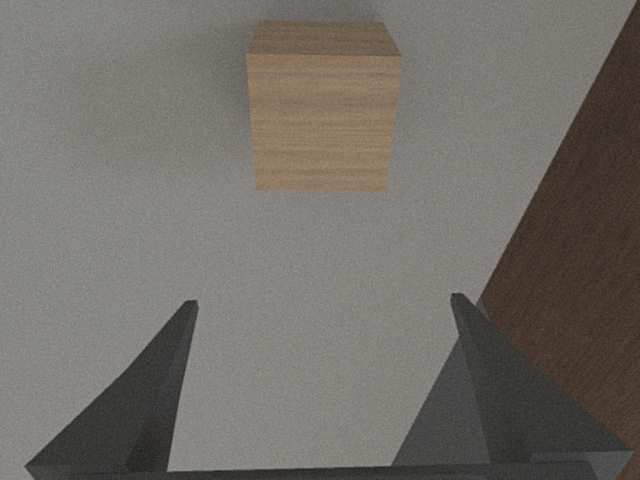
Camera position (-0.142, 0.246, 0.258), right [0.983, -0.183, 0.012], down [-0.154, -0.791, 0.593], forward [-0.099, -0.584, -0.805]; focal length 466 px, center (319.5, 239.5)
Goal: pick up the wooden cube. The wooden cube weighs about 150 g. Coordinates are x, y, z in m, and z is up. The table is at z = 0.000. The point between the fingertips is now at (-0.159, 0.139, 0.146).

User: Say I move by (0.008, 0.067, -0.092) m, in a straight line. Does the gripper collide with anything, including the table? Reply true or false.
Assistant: false
